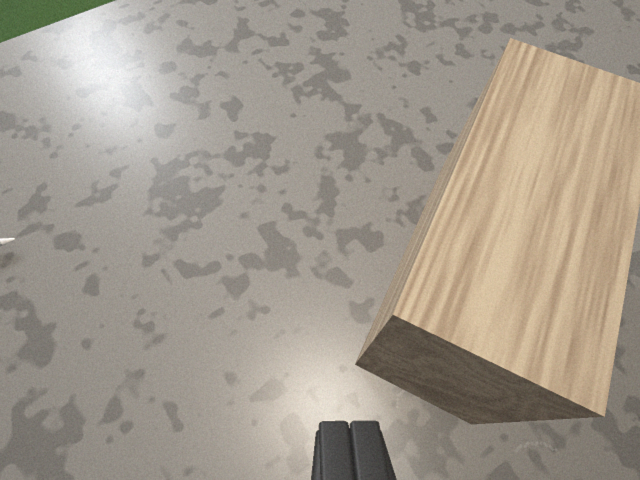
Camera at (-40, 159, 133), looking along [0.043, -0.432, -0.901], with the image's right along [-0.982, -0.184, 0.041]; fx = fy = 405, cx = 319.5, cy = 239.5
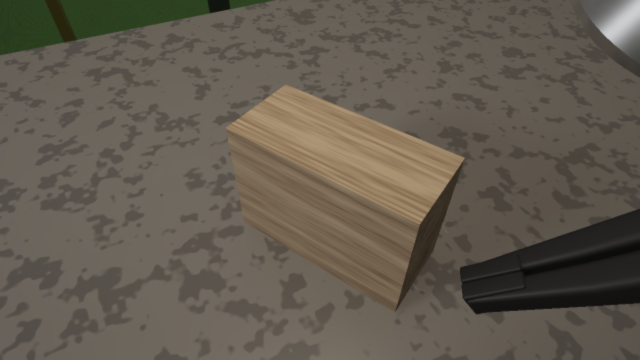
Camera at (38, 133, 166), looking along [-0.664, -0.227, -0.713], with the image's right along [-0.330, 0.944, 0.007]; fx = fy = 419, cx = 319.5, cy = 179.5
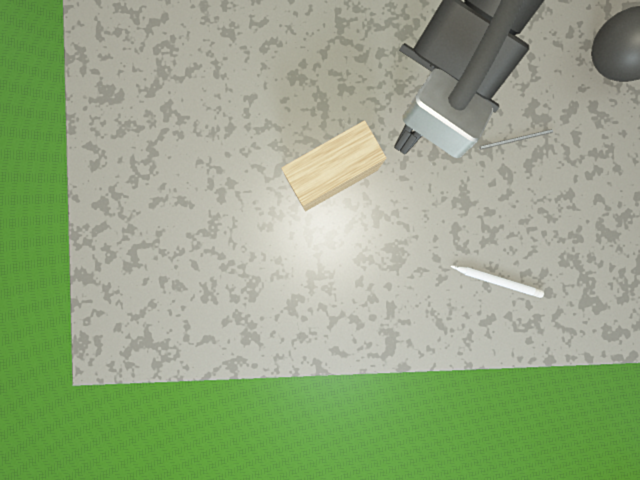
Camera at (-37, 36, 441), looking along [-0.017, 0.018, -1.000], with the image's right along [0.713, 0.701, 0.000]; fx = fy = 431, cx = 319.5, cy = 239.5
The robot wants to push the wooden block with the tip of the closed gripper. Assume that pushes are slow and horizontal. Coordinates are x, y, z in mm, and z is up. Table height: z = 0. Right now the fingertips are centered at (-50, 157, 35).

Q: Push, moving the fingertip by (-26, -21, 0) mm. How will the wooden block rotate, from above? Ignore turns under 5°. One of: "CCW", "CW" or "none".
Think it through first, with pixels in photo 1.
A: The push goes from (347, 437) to (468, 362).
In photo 1, it goes mostly right.
The center of mass is at (489, 242). Projected to the push's height, it's at (497, 233).
The push's line passes below the center of mass.
Pushing right, below the center of mass, turns it counterclockwise.
Answer: CCW
